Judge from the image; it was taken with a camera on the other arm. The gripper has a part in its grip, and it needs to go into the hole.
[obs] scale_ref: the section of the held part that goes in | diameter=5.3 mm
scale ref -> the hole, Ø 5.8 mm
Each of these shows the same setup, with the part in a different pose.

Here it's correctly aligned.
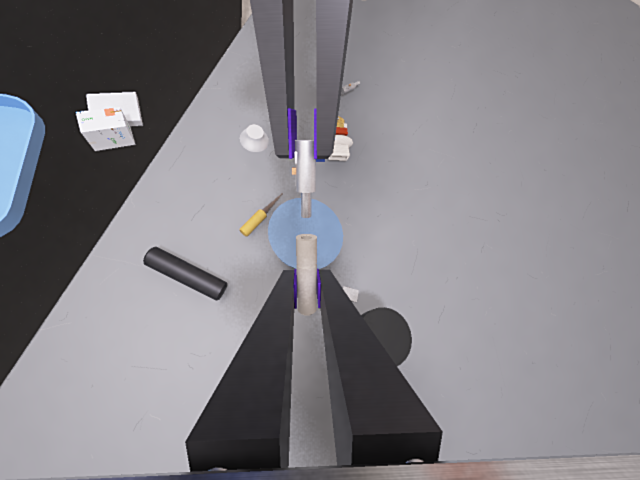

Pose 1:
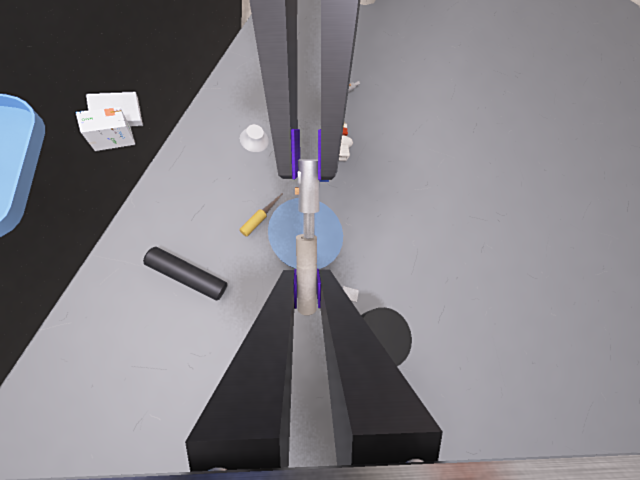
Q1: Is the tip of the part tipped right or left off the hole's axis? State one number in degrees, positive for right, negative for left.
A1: 0
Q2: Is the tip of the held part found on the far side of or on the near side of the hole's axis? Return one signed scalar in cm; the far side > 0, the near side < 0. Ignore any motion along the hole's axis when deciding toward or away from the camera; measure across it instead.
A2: -0.74
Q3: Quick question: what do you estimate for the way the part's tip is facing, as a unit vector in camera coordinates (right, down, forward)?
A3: [-0.01, 0.94, 0.35]

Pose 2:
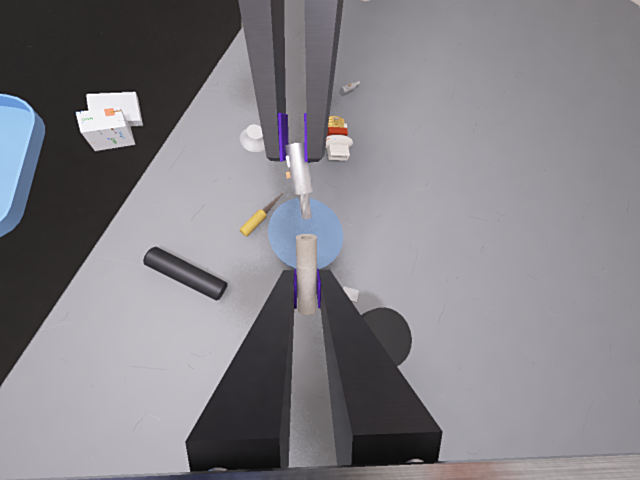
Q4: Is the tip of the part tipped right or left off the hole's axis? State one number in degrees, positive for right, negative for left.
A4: +8
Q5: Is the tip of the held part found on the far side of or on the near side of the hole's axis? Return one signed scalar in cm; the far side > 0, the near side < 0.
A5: +0.18
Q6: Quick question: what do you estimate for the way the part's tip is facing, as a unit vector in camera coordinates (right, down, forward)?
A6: [0.14, 0.94, 0.32]

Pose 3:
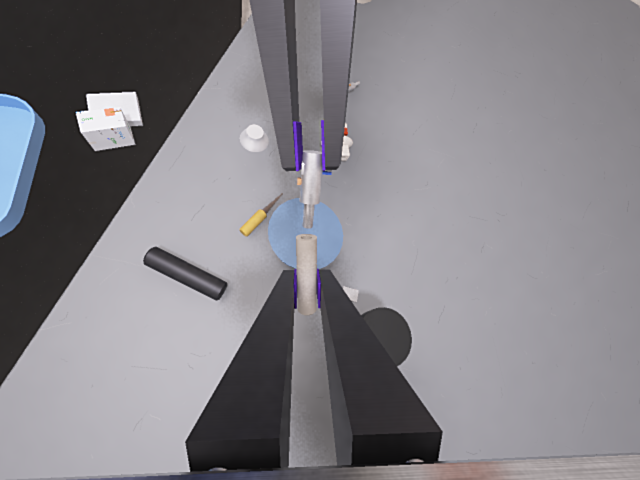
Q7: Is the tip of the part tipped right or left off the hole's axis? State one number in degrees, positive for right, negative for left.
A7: -5
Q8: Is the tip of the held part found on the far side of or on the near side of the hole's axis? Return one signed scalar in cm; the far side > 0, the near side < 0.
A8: -0.17
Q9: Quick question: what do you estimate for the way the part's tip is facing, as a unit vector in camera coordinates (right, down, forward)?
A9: [-0.09, 0.90, 0.42]

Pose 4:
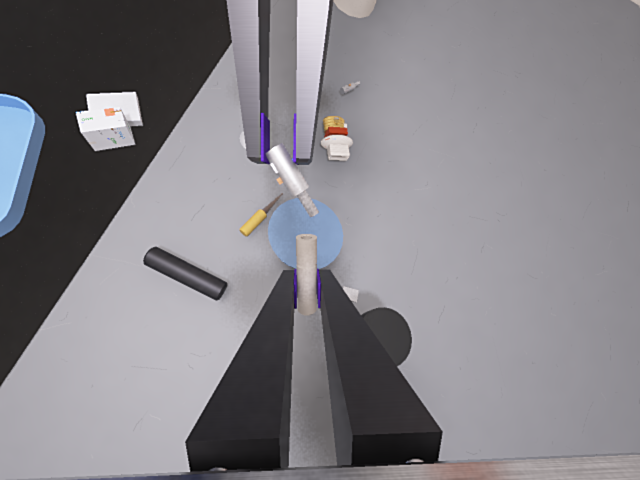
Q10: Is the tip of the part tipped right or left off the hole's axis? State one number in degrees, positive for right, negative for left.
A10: +31
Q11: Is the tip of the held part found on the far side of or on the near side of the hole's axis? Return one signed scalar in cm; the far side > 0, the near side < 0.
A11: -0.19
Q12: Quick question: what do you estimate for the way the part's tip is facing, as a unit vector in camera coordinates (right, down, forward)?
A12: [0.52, 0.81, 0.26]

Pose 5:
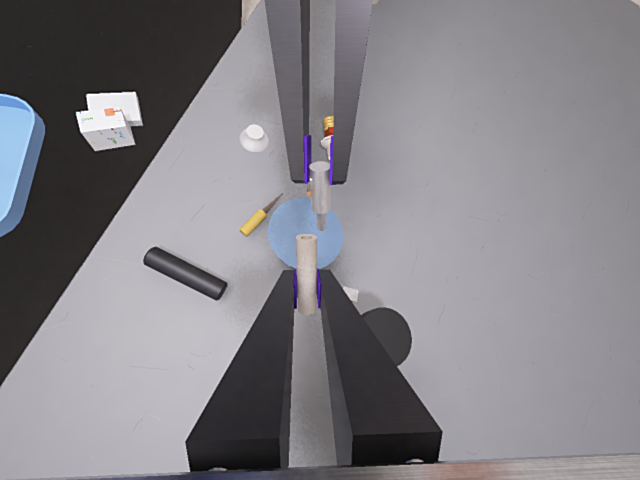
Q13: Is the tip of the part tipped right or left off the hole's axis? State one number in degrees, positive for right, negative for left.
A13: +2
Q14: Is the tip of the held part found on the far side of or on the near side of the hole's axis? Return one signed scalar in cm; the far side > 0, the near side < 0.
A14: +0.83
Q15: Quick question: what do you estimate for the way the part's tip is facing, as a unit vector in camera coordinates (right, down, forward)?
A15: [0.04, 0.74, 0.67]

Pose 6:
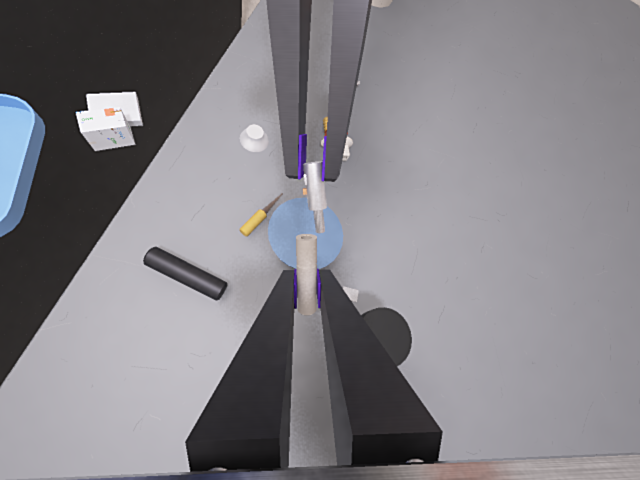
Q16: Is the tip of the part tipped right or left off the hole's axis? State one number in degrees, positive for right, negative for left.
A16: +7
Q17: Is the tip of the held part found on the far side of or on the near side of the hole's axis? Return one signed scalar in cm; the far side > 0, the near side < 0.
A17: +0.76
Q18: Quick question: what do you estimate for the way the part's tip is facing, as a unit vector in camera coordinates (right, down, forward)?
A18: [0.12, 0.93, 0.35]

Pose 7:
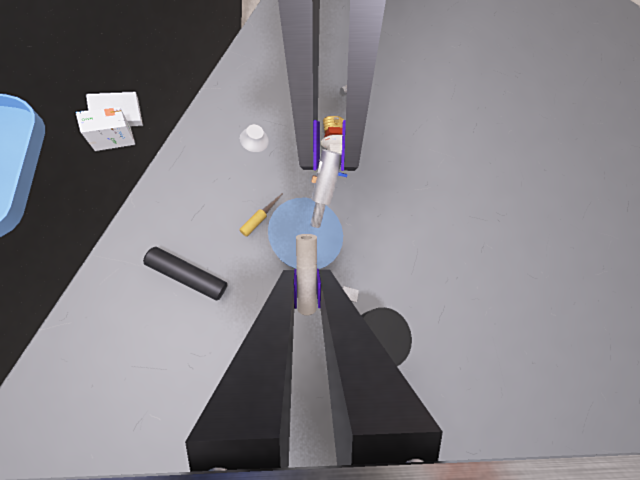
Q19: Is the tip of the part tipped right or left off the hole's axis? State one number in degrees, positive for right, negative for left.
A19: -12
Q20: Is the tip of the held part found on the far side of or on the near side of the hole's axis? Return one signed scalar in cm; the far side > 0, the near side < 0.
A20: -0.26
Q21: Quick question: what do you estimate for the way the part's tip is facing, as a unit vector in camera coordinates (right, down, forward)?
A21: [-0.22, 0.90, 0.39]
